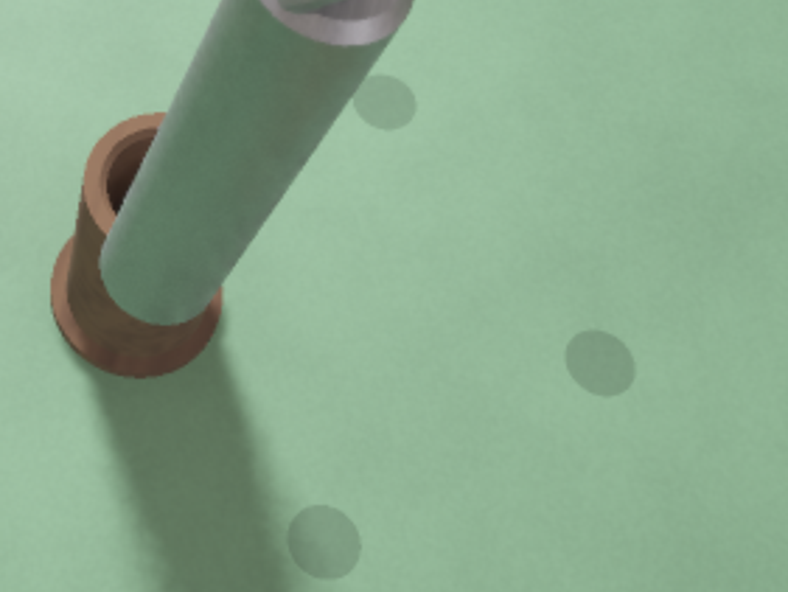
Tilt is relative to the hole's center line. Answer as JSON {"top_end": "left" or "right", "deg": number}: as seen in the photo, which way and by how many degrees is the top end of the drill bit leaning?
{"top_end": "right", "deg": 6}
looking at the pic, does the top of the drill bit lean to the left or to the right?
right
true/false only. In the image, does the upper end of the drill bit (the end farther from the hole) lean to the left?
false
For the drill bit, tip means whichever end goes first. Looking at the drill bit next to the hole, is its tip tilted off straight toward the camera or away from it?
Its tip is tilted off toward the camera.
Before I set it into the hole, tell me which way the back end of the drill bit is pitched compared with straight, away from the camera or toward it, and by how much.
Away from the camera by 3°
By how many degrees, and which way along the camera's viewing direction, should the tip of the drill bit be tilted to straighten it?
3° away from the camera
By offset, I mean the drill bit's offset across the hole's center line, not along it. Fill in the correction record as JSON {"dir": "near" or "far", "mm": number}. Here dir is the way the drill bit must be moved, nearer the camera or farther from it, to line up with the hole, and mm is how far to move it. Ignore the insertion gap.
{"dir": "far", "mm": 14}
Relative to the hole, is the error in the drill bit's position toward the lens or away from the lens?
Toward the lens
